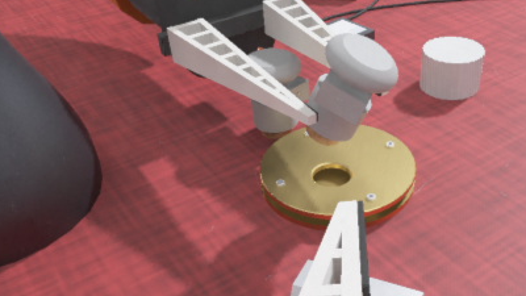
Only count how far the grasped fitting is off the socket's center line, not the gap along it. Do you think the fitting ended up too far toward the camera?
Yes

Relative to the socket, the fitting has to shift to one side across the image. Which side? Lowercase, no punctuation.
right

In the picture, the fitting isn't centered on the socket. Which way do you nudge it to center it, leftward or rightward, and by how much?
Rightward, 4.0 mm

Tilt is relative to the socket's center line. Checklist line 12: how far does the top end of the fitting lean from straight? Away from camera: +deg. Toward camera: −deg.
-6°

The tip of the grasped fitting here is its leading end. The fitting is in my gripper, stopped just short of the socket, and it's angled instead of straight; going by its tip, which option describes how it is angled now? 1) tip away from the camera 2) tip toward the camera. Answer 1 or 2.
1

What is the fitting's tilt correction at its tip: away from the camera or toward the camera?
The tip needs 6° toward the camera.

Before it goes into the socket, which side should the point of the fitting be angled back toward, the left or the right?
It should be angled back toward the right.
